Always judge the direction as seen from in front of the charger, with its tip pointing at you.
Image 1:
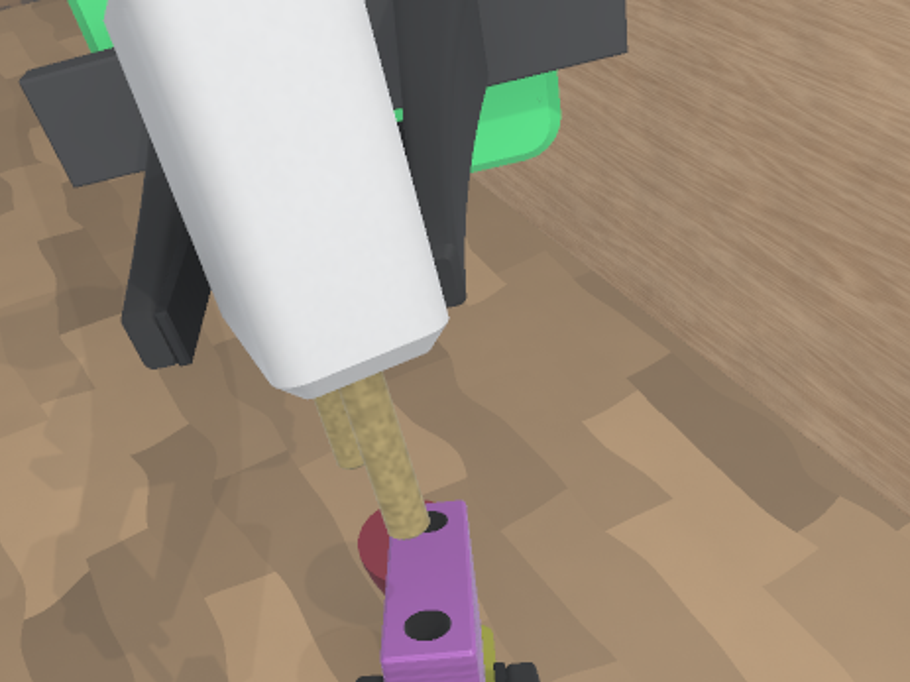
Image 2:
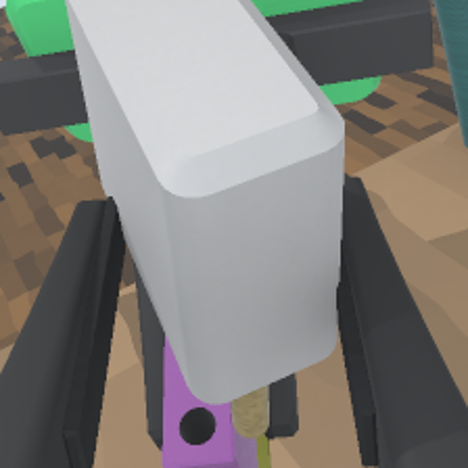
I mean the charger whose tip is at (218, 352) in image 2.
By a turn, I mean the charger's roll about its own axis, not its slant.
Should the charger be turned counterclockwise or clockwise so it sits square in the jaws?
Counterclockwise
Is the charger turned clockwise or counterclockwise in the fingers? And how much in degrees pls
Clockwise, 22°
